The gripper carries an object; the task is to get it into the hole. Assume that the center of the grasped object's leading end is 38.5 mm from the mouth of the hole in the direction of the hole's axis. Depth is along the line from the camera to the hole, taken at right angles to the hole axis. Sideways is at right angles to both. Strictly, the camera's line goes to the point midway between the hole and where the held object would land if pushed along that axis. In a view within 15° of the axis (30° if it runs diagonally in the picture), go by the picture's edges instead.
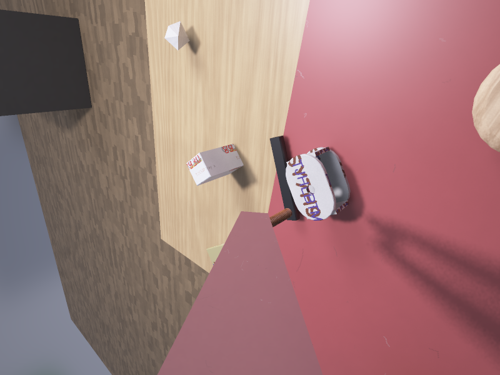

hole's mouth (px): (310, 189)
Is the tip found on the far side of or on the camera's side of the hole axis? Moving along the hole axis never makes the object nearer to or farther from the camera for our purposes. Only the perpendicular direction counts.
camera's side
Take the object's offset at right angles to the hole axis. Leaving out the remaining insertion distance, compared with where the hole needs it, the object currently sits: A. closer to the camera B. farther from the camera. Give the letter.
A
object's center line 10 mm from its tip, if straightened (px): (279, 218)
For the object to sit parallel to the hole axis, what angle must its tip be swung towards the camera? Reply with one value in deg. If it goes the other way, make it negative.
-2
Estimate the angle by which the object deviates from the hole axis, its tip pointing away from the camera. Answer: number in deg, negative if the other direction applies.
-2
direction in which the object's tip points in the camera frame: [0.68, -0.28, 0.68]
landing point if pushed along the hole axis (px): (319, 193)
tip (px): (288, 212)
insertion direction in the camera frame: [0.64, -0.29, 0.71]
